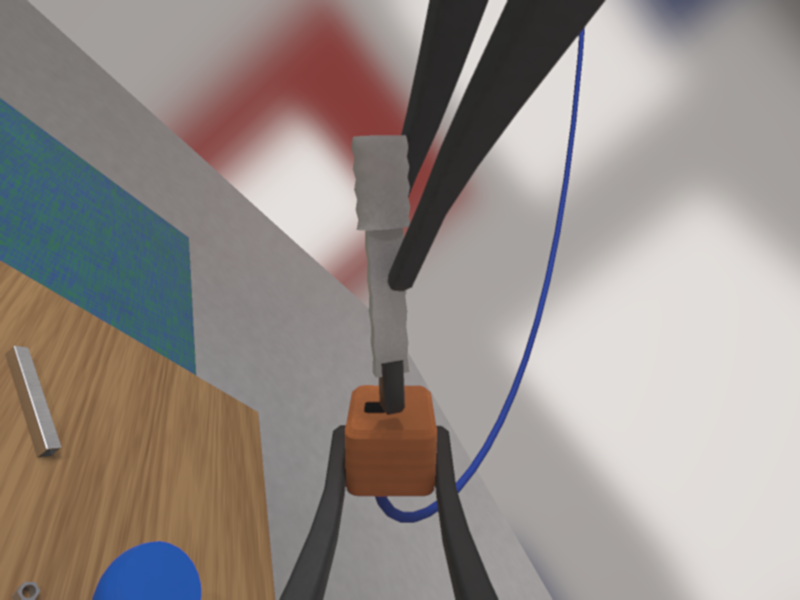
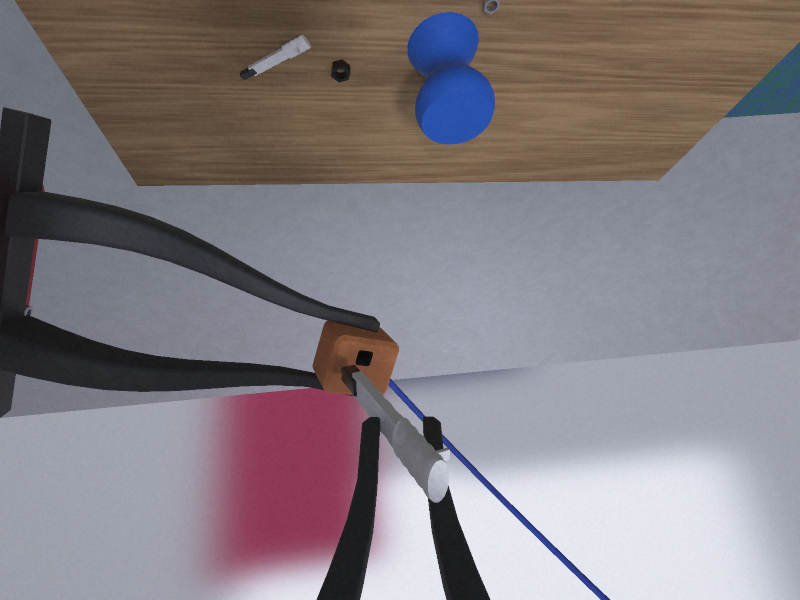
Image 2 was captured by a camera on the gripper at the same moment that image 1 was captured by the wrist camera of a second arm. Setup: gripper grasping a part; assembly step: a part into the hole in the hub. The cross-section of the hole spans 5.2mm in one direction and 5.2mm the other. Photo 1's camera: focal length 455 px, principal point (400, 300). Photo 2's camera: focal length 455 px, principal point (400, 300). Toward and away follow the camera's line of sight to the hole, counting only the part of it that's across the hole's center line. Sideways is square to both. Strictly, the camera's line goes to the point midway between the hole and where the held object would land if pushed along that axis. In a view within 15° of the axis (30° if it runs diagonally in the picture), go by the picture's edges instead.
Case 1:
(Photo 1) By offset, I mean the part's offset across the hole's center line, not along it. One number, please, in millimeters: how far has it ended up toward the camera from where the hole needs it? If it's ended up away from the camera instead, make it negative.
+5.5 mm
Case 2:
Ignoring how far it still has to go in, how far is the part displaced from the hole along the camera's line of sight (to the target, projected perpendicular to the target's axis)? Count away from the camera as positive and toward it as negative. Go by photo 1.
-5.5 mm
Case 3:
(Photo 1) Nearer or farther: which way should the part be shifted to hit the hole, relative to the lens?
Farther
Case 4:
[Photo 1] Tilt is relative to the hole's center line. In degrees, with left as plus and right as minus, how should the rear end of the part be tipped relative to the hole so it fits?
-3°
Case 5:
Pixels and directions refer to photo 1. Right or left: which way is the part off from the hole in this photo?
It's off to the right.
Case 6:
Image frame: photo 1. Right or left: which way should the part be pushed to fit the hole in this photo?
It should be pushed to the left.
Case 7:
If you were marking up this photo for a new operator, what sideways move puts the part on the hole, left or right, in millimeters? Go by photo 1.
Left, 3.9 mm
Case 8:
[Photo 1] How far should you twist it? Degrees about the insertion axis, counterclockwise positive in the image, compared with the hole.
-17
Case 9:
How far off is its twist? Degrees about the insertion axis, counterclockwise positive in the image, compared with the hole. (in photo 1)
+17
